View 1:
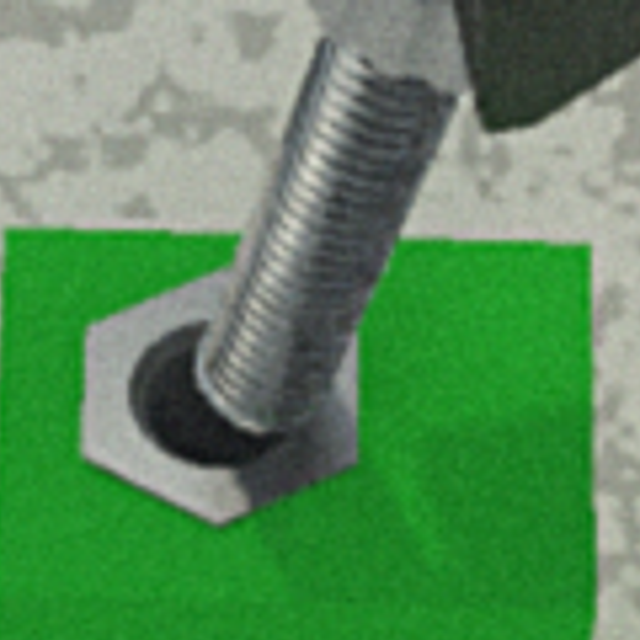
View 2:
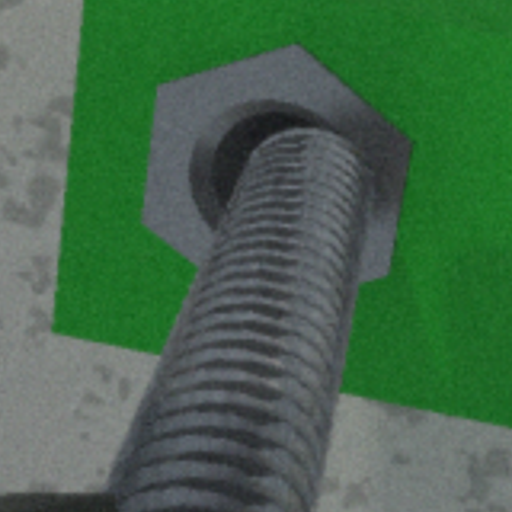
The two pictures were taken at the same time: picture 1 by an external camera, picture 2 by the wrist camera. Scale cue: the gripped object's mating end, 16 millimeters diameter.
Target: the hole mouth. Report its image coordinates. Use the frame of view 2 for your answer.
(275, 183)
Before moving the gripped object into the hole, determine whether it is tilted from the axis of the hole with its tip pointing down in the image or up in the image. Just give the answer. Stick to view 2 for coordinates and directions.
up
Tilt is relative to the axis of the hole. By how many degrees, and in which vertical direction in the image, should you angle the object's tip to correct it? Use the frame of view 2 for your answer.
9° down
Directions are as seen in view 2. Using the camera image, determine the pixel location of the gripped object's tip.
(310, 183)
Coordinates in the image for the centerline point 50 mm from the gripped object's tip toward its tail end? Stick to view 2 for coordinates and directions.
(229, 448)
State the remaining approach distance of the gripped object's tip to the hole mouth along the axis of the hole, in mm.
1.7 mm
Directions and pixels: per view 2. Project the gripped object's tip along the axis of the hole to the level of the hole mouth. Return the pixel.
(314, 179)
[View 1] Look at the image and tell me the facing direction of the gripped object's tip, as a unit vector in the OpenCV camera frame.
[-0.17, 0.30, 0.94]
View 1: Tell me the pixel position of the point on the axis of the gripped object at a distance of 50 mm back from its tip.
(364, 130)
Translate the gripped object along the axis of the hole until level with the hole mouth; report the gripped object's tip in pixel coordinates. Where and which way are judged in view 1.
(261, 384)
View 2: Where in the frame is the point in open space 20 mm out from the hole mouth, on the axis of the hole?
(213, 238)
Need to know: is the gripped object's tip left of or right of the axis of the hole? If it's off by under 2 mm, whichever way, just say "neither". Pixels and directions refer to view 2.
right
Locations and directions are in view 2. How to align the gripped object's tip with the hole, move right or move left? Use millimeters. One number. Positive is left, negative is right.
4.9
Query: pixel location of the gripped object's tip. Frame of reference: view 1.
(262, 374)
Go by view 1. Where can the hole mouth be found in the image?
(220, 394)
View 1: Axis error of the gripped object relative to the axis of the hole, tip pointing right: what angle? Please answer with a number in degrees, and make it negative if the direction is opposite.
-10
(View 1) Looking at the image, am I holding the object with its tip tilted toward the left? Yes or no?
Yes
